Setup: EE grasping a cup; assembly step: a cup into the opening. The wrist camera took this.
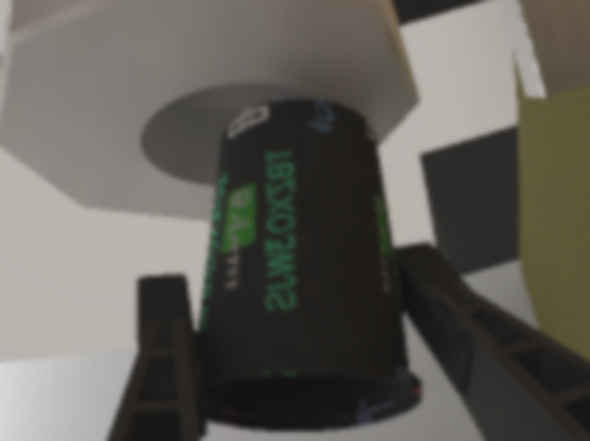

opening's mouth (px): [235, 140]
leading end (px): [298, 146]
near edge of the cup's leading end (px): [296, 98]
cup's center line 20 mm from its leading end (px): [300, 247]
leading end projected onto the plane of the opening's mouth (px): [295, 127]
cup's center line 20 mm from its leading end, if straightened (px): [313, 249]
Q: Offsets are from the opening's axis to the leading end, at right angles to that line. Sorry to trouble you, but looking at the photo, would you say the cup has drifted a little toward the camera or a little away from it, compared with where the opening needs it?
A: toward
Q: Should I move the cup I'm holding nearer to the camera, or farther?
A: I should move it farther.
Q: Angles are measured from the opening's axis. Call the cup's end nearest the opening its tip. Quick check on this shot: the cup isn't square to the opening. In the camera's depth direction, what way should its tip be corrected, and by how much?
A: Toward the camera, 4°
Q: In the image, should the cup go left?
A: Yes
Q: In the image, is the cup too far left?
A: No
